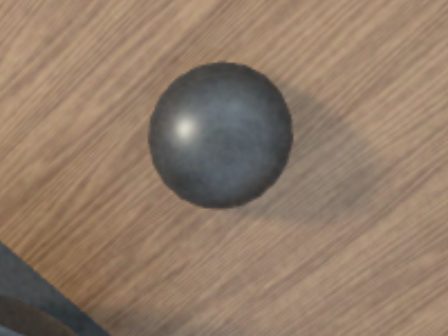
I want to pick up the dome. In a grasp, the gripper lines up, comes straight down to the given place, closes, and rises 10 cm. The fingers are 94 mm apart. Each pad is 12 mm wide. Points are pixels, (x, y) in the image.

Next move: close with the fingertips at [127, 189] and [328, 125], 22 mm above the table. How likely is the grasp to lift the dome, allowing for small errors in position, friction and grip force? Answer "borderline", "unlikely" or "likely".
unlikely
